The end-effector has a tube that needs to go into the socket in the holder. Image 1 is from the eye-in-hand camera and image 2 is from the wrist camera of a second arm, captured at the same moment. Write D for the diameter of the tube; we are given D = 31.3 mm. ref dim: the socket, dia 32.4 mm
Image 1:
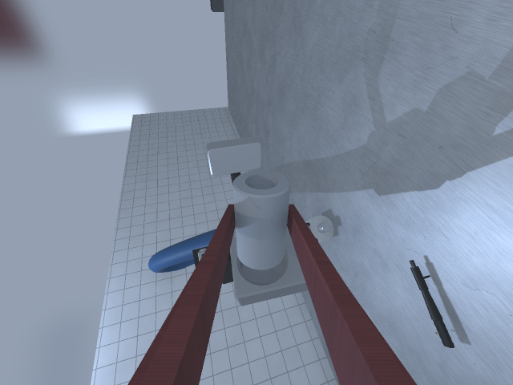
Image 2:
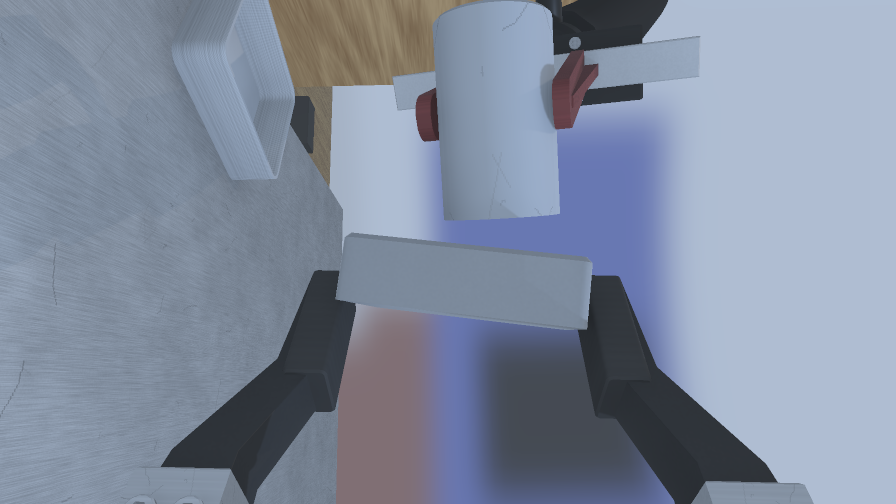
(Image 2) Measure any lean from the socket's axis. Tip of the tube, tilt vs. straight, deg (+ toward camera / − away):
-14°
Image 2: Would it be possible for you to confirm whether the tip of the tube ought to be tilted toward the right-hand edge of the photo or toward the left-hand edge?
It ought to be tilted toward the left-hand edge.
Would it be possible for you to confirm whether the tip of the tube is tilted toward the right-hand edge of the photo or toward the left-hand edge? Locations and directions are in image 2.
It is tilted toward the right-hand edge.
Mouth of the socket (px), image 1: [262, 259]
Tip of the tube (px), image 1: [260, 250]
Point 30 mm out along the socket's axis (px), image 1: [257, 235]
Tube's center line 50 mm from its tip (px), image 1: [261, 184]
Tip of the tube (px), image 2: [501, 216]
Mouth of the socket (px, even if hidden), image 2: [496, 260]
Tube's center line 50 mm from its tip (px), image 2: [491, 26]
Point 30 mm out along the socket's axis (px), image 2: [508, 153]
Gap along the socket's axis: 12.0 mm
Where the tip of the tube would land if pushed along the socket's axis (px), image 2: [496, 260]
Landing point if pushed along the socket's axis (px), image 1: [262, 259]
